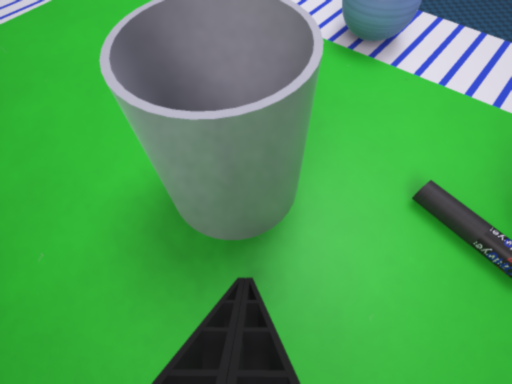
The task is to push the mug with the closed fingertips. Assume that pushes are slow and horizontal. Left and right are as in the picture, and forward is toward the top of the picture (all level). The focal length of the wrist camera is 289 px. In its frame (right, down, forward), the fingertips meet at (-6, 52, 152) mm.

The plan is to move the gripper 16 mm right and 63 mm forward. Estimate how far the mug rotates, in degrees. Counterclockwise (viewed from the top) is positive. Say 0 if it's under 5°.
20
